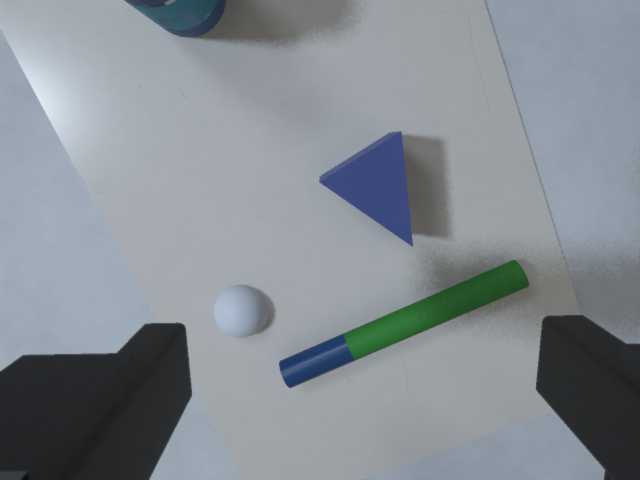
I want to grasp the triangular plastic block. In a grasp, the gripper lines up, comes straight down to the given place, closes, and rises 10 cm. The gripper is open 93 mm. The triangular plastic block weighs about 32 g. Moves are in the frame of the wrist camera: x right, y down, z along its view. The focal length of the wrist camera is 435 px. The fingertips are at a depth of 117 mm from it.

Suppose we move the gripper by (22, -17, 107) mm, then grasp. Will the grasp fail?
Yes

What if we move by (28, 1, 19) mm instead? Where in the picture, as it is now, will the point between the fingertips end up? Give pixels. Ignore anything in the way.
(446, 344)

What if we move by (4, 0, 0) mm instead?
(378, 356)

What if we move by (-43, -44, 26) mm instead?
(225, 200)

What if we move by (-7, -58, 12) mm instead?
(335, 151)
